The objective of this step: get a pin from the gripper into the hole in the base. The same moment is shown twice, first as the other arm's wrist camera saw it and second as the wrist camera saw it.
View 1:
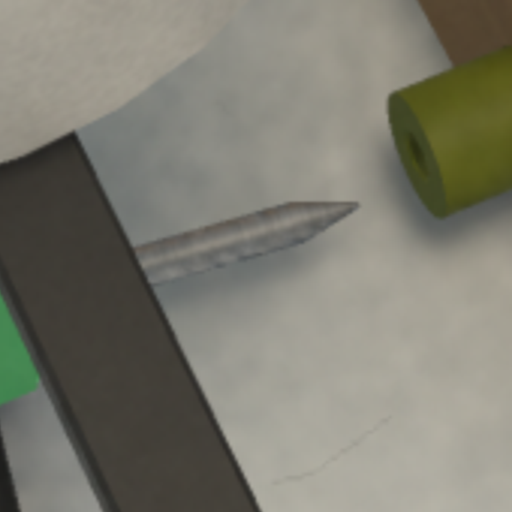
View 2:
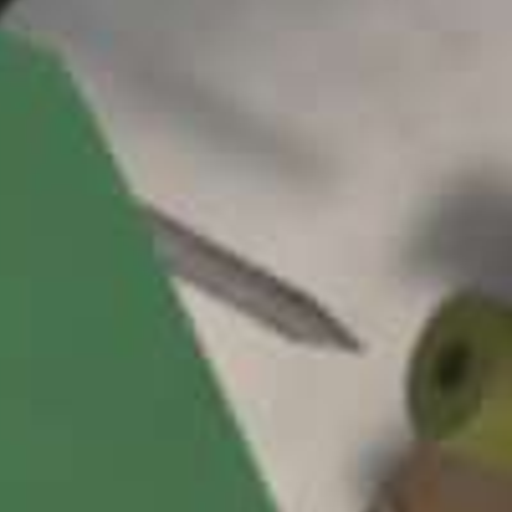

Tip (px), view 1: (359, 204)
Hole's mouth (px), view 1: (416, 156)
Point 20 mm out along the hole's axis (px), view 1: (246, 226)
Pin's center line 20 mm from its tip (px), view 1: (179, 256)
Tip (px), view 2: (361, 351)
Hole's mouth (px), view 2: (450, 363)
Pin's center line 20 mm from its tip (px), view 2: (186, 255)
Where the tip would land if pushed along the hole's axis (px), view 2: (434, 381)
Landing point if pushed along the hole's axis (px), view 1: (426, 176)

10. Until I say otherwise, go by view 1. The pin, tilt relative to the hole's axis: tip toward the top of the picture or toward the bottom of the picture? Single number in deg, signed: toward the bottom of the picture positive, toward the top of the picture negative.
6.2

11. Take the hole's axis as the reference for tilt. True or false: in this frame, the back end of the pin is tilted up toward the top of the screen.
True

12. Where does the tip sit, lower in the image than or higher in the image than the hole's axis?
Lower

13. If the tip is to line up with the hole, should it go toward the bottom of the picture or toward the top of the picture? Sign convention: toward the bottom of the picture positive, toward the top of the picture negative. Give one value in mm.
-2.4

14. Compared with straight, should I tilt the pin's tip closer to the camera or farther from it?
Farther from the camera.

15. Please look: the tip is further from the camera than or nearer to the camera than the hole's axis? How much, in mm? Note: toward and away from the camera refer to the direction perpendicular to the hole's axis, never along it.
Nearer, 0.8 mm

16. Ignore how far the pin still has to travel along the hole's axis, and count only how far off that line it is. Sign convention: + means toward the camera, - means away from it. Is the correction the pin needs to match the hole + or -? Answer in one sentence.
The correction is -.

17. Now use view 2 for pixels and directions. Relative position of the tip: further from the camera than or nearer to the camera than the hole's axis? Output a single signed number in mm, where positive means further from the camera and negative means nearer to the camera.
1.4

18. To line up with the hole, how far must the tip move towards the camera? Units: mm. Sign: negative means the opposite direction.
1.4

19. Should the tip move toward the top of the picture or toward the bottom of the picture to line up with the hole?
Up

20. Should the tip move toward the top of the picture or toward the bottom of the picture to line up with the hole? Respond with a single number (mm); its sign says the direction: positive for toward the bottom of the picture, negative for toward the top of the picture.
-2.1
